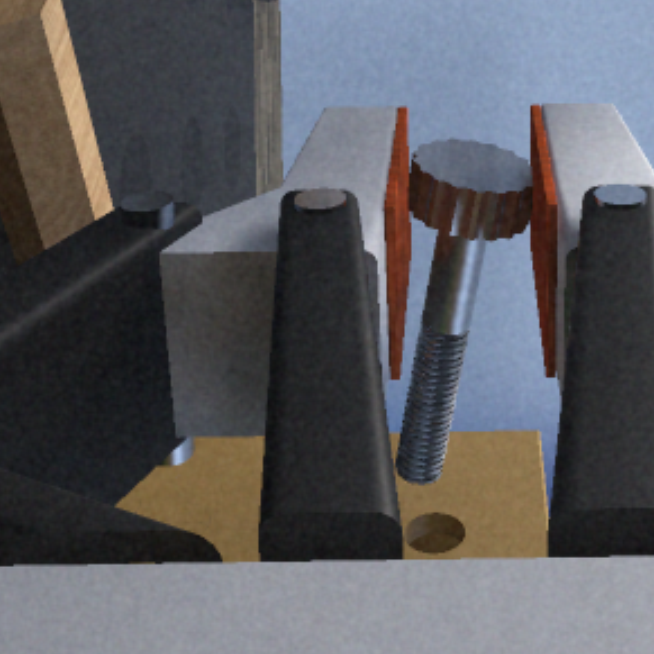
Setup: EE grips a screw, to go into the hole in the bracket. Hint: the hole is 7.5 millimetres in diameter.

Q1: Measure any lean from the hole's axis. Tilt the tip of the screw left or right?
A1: Right

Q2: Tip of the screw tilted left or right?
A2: Left

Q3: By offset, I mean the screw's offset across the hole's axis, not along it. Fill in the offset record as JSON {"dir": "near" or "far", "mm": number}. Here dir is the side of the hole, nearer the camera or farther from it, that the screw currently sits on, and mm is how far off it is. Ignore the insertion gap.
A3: {"dir": "far", "mm": 3.2}

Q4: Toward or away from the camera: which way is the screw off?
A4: Away from the camera

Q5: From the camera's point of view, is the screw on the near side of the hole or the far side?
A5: The far side.

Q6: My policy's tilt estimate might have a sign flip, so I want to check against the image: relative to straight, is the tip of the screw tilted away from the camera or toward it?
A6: The tip is tilted away from the camera.

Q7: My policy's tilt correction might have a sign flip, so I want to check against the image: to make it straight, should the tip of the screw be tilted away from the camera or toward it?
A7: The tip should be tilted toward the camera.

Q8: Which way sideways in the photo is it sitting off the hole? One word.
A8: left
